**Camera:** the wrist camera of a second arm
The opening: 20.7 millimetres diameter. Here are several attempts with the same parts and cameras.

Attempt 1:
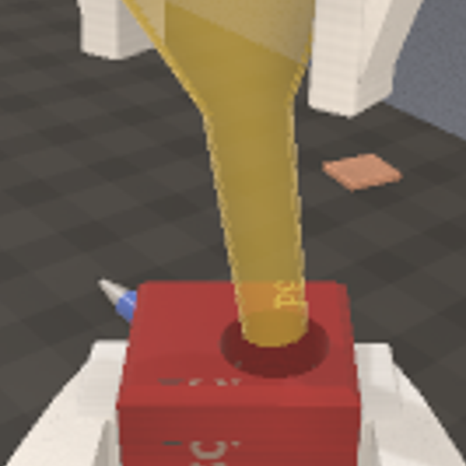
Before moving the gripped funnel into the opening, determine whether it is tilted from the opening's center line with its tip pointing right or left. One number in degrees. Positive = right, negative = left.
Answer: 7

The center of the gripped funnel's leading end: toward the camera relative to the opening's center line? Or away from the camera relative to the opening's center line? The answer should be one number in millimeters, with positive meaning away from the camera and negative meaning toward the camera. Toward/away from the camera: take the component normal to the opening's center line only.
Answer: 0.0

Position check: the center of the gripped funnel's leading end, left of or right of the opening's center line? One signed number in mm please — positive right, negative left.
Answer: 0.0
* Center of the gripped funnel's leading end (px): [275, 329]
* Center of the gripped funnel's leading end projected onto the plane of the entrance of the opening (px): [274, 342]

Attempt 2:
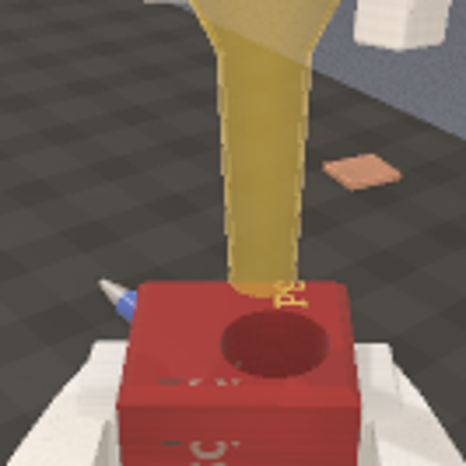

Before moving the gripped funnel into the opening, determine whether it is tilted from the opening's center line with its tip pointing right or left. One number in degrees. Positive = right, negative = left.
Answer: 0

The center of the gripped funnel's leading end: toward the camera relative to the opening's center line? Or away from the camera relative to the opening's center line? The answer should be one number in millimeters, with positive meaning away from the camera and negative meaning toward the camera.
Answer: 1.5

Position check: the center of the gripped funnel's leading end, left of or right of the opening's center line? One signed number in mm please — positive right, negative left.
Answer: -2.4
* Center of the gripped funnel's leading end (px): [262, 278]
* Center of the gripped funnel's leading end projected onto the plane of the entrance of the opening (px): [262, 337]

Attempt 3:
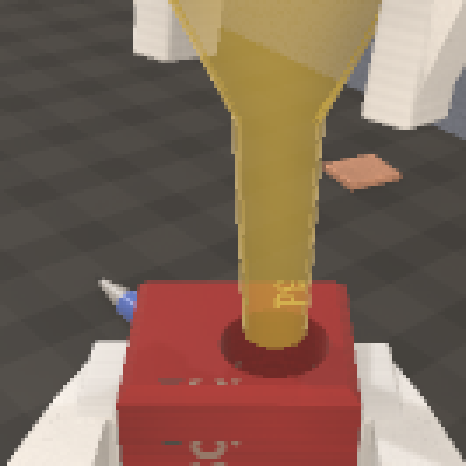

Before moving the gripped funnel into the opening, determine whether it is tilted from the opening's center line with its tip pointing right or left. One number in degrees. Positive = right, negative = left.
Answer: 0

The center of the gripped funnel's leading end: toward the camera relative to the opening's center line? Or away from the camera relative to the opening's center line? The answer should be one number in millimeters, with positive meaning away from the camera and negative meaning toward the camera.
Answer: 0.0

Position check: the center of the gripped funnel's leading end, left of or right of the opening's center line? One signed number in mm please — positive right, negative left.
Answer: 0.0
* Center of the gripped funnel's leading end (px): [275, 328]
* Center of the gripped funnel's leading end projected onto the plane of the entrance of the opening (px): [274, 342]

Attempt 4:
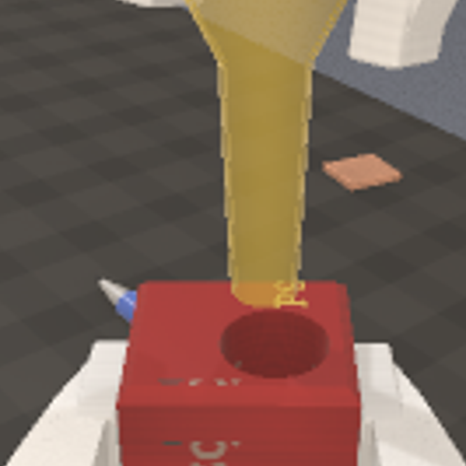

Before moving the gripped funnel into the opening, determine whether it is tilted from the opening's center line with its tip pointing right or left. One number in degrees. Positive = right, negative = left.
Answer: 0

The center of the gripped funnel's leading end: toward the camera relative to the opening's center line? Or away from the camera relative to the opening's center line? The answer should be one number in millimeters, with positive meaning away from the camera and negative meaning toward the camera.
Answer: 0.6

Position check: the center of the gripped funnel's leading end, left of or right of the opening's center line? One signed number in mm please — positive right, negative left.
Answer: -2.1
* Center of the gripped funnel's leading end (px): [264, 288]
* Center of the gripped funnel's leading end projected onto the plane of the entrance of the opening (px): [263, 340]

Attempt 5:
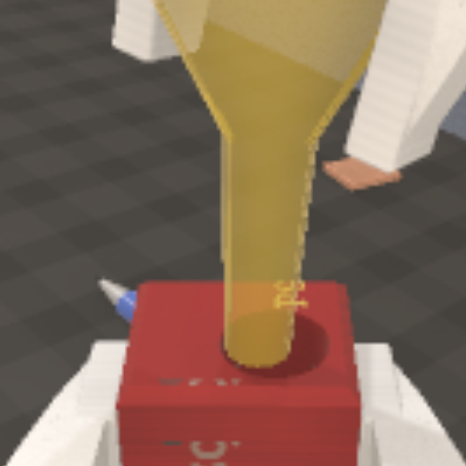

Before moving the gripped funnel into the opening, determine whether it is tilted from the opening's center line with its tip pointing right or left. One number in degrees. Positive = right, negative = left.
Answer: -3

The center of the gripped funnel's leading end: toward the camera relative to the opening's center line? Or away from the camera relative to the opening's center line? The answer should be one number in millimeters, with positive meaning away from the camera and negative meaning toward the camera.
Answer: -4.6

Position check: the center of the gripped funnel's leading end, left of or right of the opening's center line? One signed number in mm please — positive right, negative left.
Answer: -3.2
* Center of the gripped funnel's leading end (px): [257, 345]
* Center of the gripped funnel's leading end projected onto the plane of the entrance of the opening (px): [257, 358]

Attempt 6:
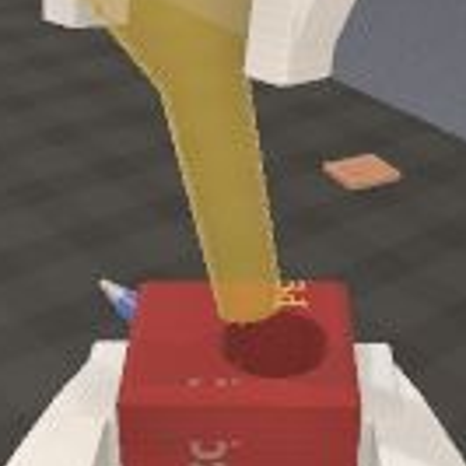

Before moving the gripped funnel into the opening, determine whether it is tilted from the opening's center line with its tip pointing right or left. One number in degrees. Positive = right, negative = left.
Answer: 10

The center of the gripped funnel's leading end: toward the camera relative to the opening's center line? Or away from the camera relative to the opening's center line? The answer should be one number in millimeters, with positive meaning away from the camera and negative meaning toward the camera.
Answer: 3.0

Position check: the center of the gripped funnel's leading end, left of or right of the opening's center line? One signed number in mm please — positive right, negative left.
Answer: -4.4
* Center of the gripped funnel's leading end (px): [251, 306]
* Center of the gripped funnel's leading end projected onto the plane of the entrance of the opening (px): [251, 332]

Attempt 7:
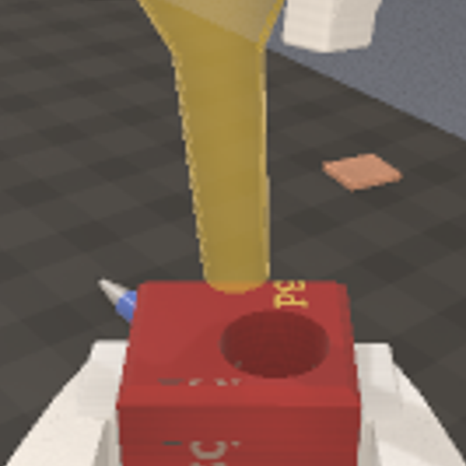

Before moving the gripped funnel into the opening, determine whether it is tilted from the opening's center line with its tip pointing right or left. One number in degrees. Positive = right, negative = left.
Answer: 3

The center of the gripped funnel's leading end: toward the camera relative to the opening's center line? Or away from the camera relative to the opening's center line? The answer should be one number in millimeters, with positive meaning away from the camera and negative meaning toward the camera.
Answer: 5.4

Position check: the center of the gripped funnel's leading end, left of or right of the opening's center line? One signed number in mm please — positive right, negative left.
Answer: -7.1
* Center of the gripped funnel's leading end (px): [236, 275]
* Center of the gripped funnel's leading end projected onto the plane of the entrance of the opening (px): [237, 325]
